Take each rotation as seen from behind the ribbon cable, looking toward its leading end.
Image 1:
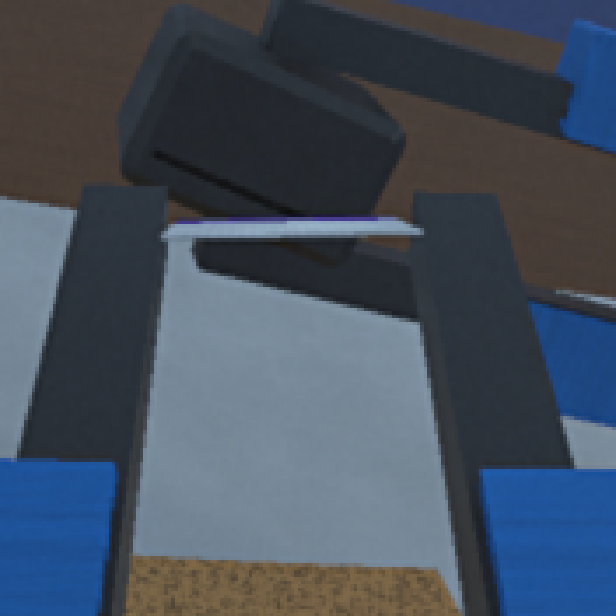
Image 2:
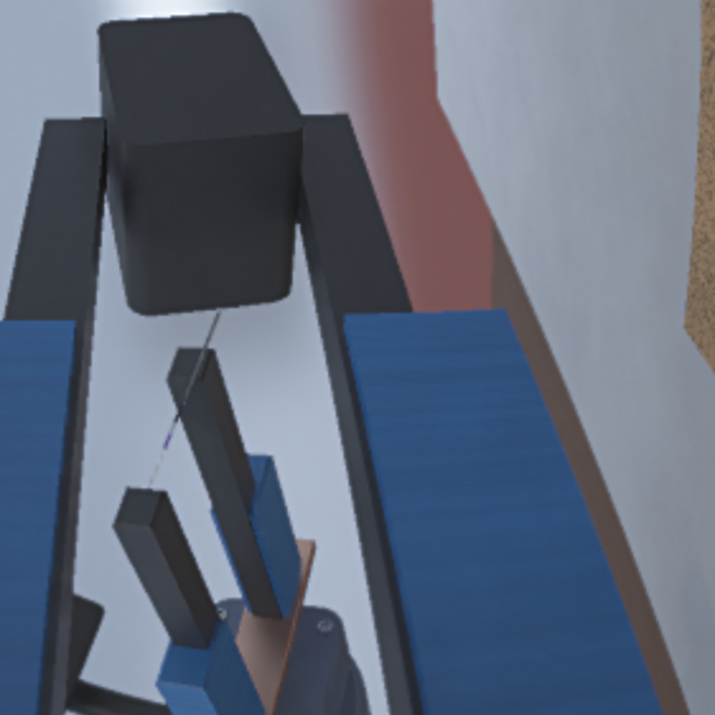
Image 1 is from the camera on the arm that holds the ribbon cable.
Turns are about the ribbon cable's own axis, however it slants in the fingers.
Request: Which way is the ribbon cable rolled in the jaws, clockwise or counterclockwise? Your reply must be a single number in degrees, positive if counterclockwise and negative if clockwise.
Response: 2.4
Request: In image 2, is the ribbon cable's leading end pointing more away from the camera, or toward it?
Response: Toward
